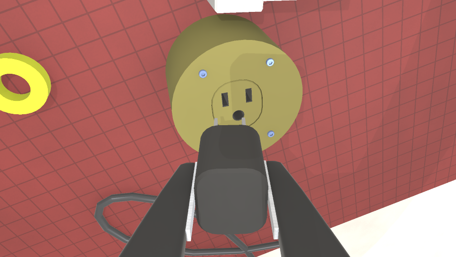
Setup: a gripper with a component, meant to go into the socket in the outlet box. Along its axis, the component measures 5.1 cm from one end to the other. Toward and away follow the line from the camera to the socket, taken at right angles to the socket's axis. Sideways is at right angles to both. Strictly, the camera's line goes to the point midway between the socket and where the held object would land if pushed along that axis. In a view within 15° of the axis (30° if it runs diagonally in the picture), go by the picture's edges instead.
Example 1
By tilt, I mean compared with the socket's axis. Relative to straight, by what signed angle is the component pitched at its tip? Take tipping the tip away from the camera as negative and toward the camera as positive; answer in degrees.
-9.9°

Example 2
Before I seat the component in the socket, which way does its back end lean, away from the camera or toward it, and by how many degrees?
Toward the camera, by 9.9 degrees.

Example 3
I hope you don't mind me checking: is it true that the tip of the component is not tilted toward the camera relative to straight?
Yes

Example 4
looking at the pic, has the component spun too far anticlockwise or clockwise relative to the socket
clockwise

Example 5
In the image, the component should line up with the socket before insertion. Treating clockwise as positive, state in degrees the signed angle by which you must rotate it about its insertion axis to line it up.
-4.3°

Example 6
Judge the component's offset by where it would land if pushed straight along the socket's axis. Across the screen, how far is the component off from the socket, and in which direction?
9 mm to the left

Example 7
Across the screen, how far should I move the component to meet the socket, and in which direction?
9 mm to the right

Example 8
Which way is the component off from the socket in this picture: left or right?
left

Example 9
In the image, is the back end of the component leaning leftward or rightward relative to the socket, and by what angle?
Leftward, 9.5°

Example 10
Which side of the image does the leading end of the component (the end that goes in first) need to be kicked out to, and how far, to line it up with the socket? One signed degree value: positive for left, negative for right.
9.5°
